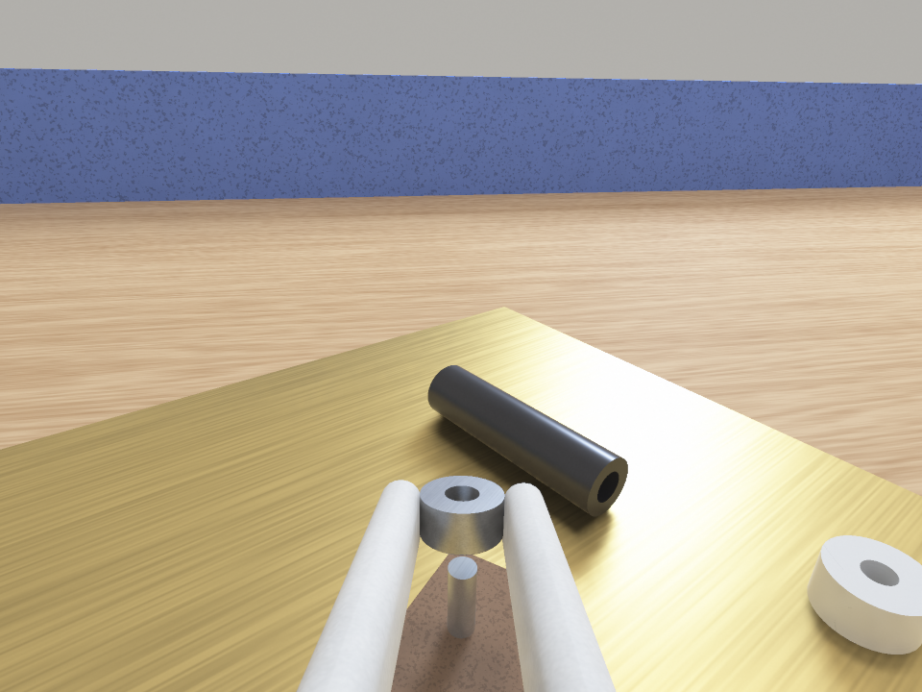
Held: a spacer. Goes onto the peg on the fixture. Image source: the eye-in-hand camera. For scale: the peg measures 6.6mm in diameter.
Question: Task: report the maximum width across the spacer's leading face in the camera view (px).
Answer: 83
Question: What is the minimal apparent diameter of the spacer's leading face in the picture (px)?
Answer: 43
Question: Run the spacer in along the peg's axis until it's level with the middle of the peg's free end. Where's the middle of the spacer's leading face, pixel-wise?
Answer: (460, 565)
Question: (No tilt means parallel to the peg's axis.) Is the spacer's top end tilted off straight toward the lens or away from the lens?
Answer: Away from the lens, 14 degrees.
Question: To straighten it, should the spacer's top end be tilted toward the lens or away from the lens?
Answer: Toward the lens, 14 degrees.
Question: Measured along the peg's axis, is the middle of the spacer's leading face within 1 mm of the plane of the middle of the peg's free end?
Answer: No
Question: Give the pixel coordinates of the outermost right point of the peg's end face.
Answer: (477, 568)
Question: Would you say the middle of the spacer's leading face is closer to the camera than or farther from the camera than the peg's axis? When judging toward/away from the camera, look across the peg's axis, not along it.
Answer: Farther
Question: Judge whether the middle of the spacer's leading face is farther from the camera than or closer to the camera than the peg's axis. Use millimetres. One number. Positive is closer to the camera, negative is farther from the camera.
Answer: -0.6
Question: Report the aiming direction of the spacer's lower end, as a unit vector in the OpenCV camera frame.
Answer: [-0.02, 0.98, 0.20]
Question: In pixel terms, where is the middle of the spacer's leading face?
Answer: (461, 533)
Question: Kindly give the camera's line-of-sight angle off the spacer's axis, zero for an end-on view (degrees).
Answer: 61
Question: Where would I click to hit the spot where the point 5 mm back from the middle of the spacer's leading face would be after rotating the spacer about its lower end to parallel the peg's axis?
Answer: (461, 515)
